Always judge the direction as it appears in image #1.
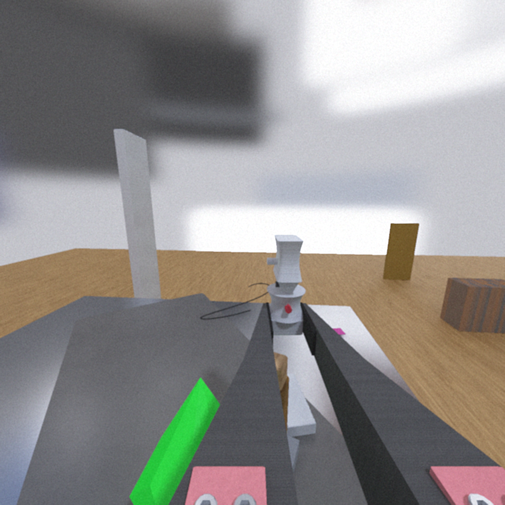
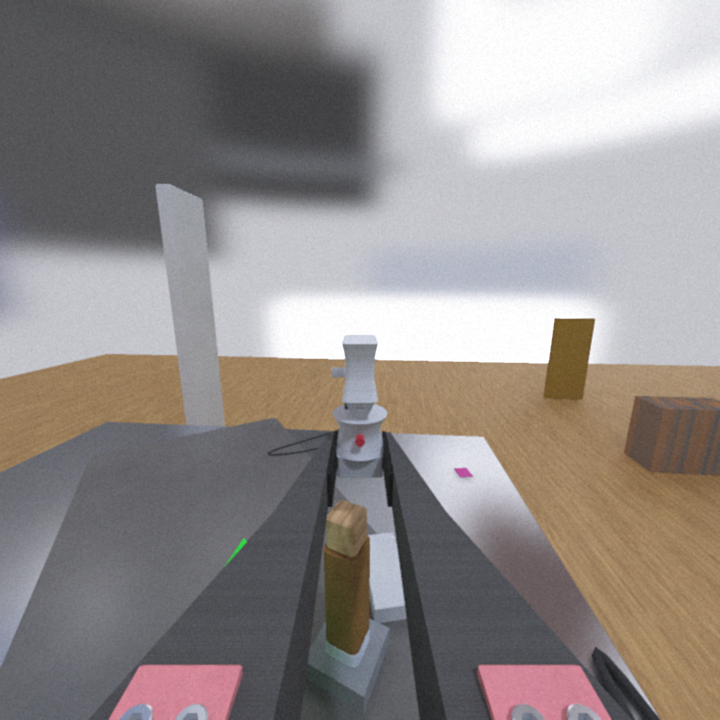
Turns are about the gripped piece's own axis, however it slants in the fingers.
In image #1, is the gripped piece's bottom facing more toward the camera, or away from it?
away
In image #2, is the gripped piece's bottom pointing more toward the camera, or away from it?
away
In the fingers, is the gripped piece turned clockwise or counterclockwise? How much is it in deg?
0°
